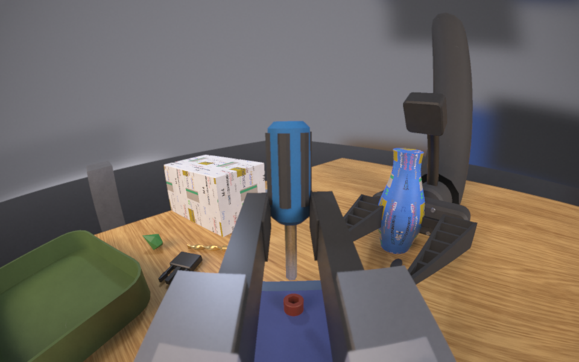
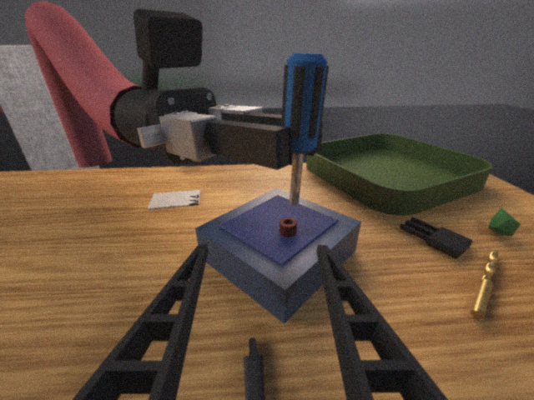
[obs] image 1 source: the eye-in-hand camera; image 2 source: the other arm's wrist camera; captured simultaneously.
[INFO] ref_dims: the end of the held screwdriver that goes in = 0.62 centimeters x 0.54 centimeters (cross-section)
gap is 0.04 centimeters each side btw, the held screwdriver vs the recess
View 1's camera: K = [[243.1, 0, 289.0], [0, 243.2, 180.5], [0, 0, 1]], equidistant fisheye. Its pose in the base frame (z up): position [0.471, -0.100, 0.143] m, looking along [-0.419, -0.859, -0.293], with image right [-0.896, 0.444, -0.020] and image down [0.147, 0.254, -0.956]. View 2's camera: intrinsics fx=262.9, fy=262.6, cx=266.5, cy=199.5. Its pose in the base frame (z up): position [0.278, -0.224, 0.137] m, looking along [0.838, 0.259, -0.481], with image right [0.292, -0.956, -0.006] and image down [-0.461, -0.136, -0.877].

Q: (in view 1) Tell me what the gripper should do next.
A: Swing the held screwdriver's top 3 degrees to the near side, pivoting on its tip. Roll it 21 degrees counterclockwise, as seen from its top. Shift the held screwdriver 1.0 mm right and 3.1 mm to the near side. Then slide it straight in.
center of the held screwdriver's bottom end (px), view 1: [291, 277]
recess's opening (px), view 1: [293, 299]
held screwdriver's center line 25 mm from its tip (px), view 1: [290, 239]
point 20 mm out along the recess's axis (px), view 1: [293, 274]
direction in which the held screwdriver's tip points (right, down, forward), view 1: [0.02, 0.97, 0.25]
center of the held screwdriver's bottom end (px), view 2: [293, 203]
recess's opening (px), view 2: [288, 221]
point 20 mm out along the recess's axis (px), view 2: [289, 195]
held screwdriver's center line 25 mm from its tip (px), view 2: [297, 167]
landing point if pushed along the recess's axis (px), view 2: [292, 223]
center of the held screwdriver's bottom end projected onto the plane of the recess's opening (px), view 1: [291, 296]

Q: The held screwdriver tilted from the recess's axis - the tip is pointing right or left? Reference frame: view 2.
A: left

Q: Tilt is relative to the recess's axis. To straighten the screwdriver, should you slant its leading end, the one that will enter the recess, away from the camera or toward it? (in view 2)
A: toward
